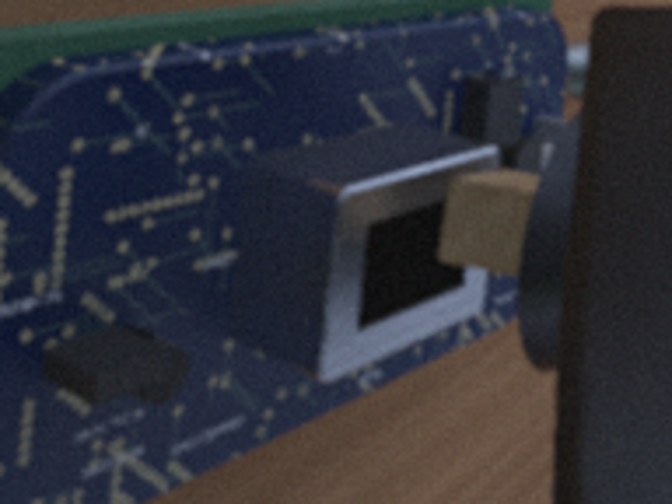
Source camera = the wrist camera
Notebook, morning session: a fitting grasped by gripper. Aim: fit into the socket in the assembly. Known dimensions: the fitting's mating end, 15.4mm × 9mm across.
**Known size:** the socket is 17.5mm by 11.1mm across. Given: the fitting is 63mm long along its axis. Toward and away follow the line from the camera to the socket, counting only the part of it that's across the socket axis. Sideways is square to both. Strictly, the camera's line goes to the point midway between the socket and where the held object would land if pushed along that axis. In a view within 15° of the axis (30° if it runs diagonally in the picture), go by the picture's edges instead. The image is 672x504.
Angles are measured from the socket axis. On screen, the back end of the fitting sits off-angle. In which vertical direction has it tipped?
Up
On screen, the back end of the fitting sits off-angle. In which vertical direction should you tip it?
Down
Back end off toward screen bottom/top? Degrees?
Toward screen top, 8°
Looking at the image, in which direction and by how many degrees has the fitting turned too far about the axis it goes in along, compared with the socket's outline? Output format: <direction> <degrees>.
clockwise 11
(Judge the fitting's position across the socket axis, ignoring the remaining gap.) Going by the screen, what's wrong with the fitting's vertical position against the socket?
It's high
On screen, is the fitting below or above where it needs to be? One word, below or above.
above
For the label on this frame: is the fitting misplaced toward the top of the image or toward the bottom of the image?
Top
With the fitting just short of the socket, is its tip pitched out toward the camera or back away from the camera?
Out toward the camera
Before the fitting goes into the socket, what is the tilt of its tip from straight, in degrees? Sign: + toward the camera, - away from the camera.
+13°
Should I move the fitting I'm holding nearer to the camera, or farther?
I should move it nearer.
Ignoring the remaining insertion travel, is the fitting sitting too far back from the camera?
Yes.
